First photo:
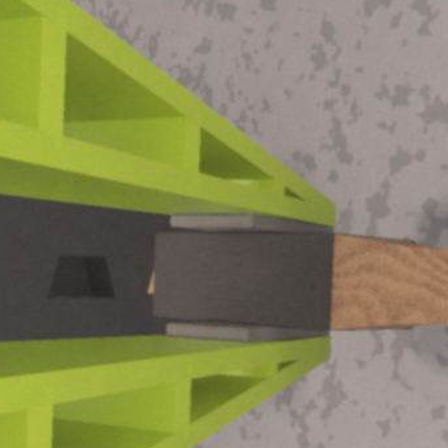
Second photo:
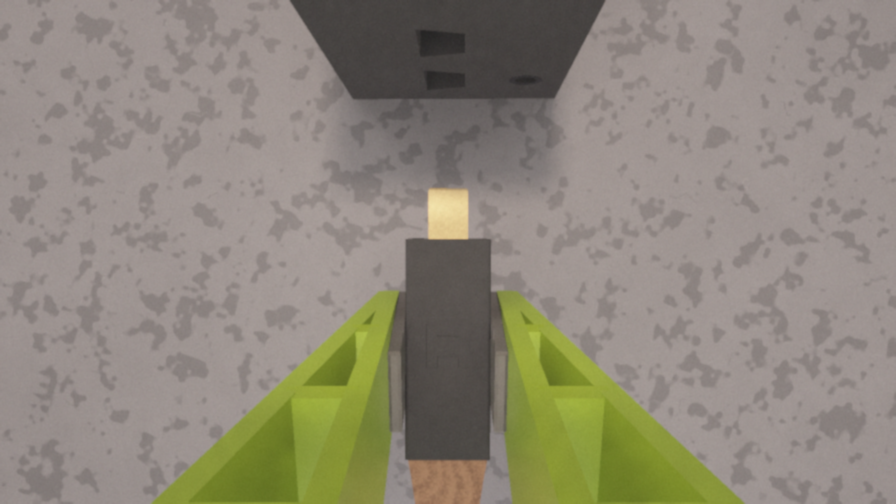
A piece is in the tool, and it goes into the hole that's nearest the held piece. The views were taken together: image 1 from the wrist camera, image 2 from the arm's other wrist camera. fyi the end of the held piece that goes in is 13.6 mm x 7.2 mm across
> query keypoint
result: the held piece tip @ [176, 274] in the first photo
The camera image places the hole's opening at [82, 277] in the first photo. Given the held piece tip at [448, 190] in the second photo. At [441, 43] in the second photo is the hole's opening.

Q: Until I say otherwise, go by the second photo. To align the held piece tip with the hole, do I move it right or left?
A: Left
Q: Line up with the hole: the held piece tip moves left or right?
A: Left
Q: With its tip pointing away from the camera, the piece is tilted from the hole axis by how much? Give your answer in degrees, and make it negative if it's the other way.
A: -3
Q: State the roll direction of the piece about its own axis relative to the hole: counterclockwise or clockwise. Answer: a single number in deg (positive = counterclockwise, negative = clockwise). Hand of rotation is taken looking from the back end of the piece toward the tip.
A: -1
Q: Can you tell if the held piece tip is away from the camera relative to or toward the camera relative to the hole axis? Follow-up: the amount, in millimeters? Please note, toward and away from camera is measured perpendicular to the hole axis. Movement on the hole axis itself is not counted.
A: Away, 4.3 mm
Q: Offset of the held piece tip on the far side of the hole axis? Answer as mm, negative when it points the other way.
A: 4.3
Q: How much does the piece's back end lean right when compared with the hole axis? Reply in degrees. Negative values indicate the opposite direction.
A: 0
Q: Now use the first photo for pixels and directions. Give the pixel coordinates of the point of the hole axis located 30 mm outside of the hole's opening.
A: [167, 281]
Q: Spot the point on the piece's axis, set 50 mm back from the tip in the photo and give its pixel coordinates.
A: [379, 283]
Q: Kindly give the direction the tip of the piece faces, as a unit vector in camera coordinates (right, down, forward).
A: [-0.77, -0.04, 0.63]
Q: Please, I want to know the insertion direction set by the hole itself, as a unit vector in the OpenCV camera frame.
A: [-0.74, -0.04, 0.67]
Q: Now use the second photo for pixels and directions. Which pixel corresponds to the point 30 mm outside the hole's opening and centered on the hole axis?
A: [441, 205]
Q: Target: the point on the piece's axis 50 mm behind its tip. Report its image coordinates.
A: [447, 450]
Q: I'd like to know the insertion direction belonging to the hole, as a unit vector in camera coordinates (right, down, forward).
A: [0.00, -1.00, 0.03]
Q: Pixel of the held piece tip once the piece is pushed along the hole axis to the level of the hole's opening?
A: [448, 51]
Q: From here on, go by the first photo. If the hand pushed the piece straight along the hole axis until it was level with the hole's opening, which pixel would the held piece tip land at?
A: [101, 271]
